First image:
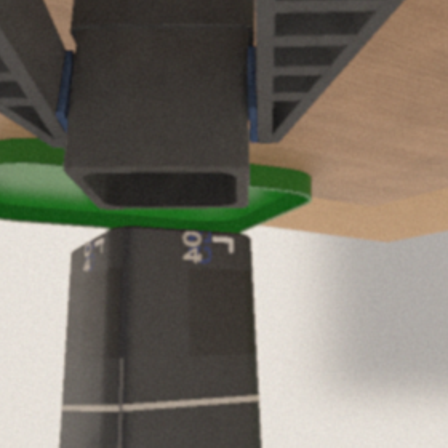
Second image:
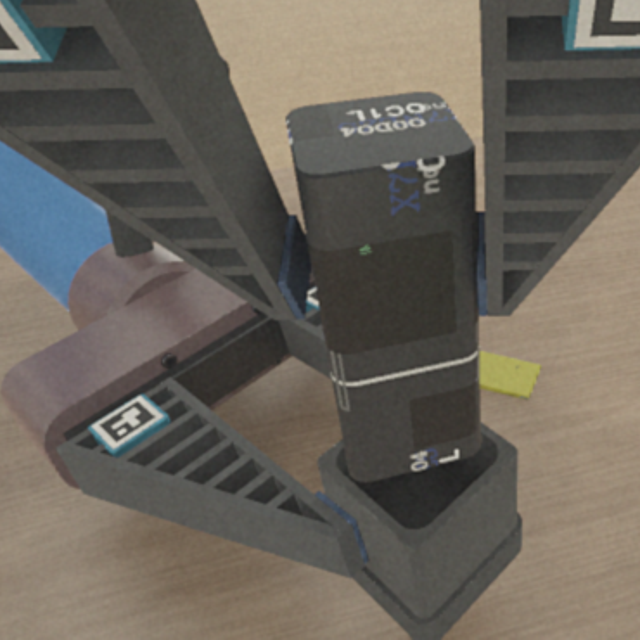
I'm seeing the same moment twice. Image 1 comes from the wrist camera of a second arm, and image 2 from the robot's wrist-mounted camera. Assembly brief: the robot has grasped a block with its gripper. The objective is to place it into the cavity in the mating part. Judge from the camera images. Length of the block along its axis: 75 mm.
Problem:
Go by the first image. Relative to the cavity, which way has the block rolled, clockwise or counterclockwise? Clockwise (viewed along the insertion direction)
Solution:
Clockwise
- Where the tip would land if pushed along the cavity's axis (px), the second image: x=410, y=451

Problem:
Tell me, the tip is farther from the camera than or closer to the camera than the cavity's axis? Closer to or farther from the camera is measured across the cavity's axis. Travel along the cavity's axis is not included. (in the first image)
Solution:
Closer

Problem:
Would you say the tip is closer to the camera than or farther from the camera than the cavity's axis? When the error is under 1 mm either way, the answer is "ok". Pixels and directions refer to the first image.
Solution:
Closer
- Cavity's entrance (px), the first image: x=165, y=191
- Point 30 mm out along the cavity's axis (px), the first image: x=159, y=340
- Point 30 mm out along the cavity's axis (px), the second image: x=407, y=368
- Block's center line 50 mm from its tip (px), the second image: x=387, y=244

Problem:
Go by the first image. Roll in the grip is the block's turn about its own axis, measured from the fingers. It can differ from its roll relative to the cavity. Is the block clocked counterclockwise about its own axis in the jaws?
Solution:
Yes
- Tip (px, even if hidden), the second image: x=406, y=420
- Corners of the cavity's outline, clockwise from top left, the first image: x=76, y=172, x=236, y=171, x=237, y=206, x=107, y=207
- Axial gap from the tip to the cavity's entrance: 12 mm

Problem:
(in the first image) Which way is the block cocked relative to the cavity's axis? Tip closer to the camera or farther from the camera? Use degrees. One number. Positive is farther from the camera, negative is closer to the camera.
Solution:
2

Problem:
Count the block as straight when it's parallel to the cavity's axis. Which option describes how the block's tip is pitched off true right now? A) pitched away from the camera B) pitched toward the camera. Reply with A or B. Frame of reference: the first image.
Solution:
A
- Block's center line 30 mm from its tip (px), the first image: x=158, y=405

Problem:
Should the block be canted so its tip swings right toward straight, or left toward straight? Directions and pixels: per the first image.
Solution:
Right

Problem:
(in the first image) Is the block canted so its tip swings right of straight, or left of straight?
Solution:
Left
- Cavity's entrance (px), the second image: x=417, y=455
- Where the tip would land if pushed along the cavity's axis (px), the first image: x=161, y=188
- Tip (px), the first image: x=159, y=243
